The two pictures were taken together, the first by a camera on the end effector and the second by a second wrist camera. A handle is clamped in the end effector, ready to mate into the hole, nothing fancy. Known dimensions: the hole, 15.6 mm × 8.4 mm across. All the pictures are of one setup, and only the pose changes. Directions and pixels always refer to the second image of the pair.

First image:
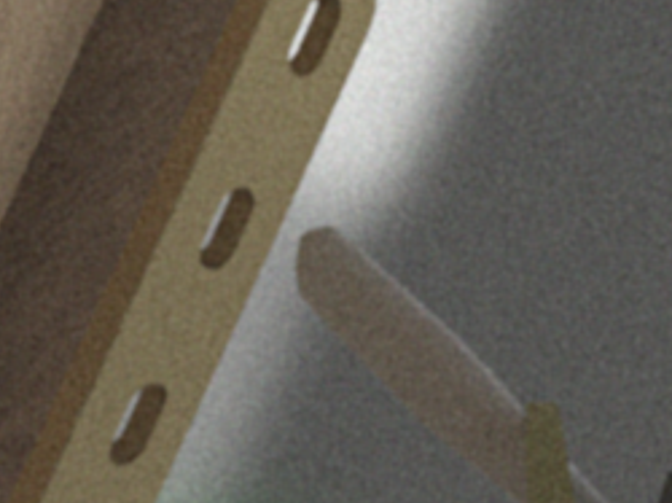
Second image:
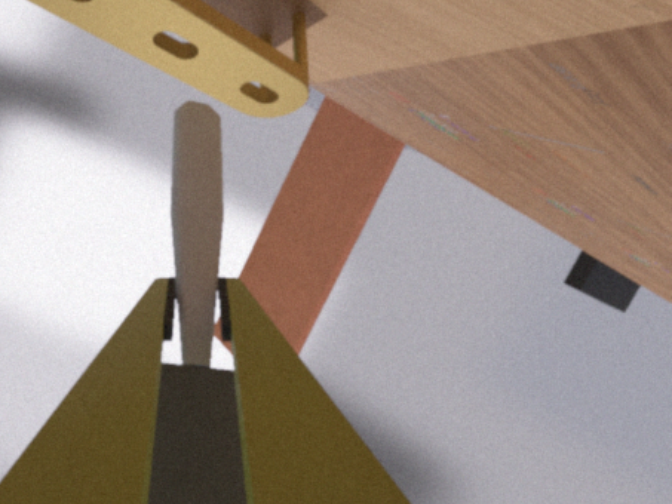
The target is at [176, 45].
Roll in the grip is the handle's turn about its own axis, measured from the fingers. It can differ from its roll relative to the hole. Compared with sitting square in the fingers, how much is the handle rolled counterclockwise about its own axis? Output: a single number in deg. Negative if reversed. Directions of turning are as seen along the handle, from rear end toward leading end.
-16.5
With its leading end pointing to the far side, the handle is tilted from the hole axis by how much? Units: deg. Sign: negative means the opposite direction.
13.7
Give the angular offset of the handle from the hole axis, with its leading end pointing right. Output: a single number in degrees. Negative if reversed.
-0.7
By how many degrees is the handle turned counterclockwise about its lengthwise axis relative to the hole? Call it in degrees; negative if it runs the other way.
24.8
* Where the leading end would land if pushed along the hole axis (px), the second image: [199, 43]
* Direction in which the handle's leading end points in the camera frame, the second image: [0.00, -0.81, 0.59]
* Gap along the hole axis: 22.2 mm

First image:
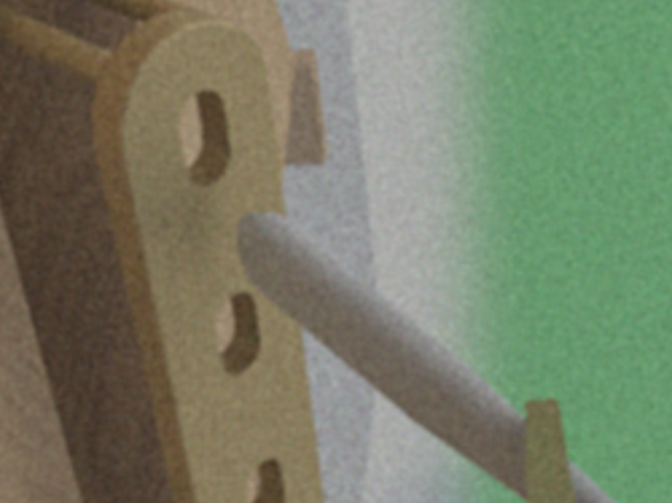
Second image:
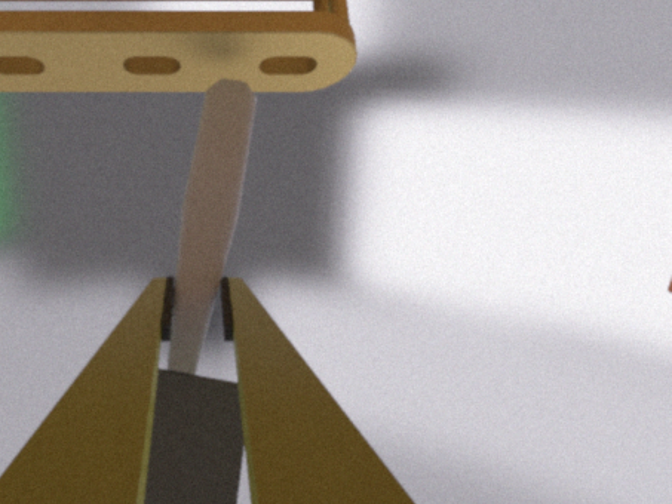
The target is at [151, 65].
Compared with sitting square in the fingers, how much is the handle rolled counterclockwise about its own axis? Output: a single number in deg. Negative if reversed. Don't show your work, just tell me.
-0.3
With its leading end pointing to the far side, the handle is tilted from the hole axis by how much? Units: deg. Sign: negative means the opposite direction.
3.8
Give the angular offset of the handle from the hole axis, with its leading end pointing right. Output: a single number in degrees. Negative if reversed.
9.9
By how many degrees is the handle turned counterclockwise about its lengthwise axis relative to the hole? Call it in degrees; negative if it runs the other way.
0.0
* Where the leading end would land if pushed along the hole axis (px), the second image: [232, 66]
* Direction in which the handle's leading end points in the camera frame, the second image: [0.17, -0.90, 0.41]
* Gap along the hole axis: 5.5 mm

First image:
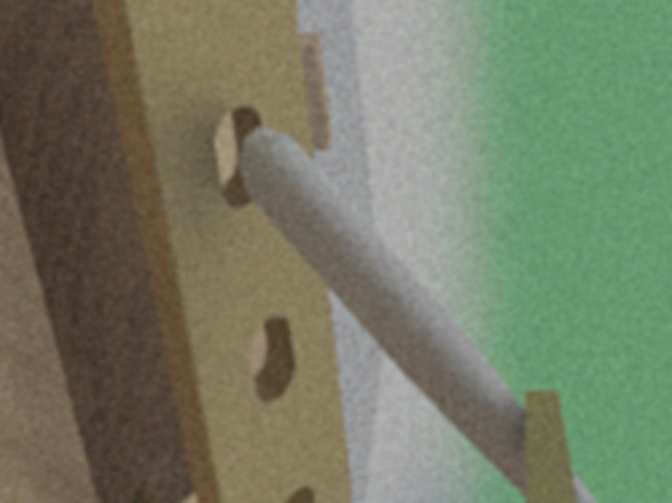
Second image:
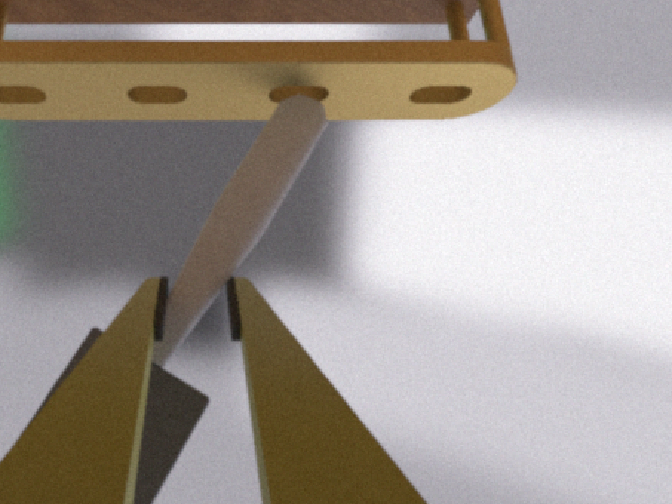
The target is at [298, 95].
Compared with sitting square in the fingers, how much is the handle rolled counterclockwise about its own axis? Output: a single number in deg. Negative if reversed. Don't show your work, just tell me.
7.5
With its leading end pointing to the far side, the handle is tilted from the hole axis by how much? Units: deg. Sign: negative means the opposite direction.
8.8
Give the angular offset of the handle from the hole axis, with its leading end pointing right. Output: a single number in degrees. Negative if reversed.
30.0
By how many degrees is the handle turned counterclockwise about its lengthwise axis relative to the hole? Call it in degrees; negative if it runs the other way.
7.9
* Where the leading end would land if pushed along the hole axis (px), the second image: [309, 95]
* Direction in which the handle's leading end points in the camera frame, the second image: [0.52, -0.79, 0.32]
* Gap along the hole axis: 2.2 mm

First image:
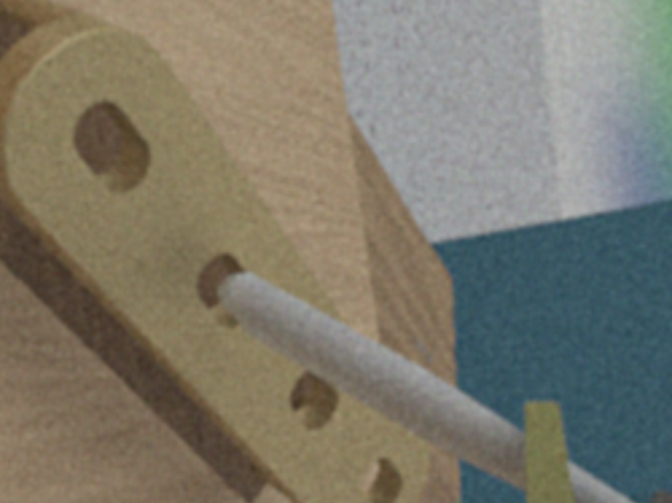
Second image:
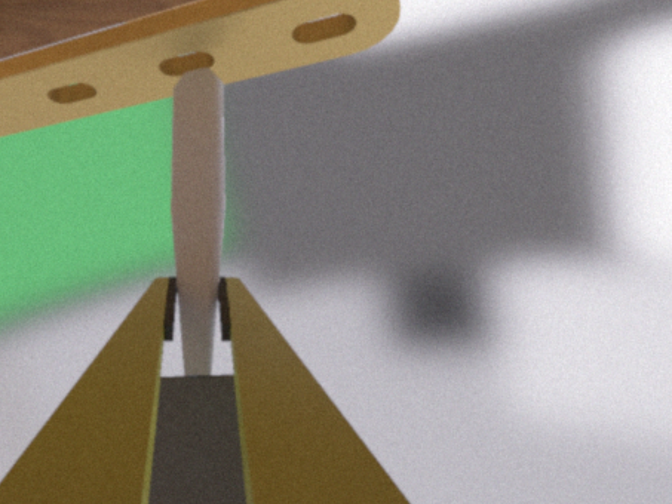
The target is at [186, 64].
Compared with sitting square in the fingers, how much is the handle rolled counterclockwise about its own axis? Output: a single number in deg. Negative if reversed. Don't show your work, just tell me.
23.7
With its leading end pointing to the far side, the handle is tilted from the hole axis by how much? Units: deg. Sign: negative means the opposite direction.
0.0
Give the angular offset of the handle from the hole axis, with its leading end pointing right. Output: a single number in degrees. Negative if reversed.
0.0
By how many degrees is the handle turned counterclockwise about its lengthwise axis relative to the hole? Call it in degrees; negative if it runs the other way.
0.5
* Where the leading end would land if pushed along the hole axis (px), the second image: [197, 58]
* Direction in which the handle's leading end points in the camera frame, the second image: [0.00, -0.93, 0.36]
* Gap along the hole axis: 4.7 mm

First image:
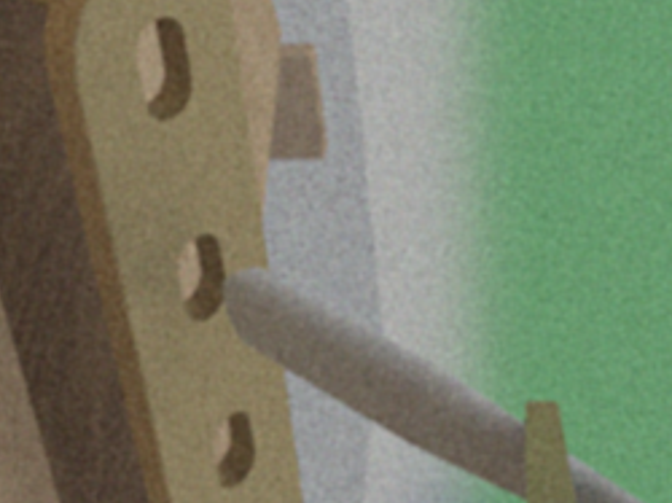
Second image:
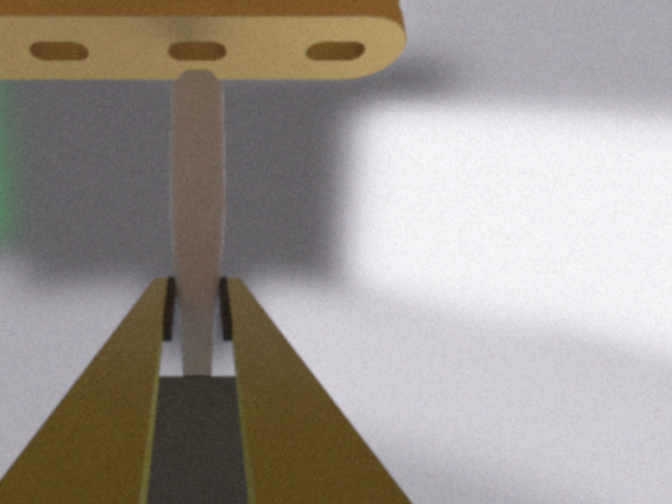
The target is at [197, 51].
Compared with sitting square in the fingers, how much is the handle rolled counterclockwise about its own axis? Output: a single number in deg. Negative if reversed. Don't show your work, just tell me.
0.0
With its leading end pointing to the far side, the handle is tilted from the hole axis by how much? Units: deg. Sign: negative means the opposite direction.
0.0
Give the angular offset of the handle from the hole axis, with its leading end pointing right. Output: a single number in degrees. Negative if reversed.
0.0
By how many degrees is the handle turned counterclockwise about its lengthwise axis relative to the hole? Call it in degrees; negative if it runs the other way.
0.0
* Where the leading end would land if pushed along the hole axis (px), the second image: [197, 51]
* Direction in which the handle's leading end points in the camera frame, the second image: [0.00, -0.93, 0.36]
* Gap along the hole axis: 7.0 mm
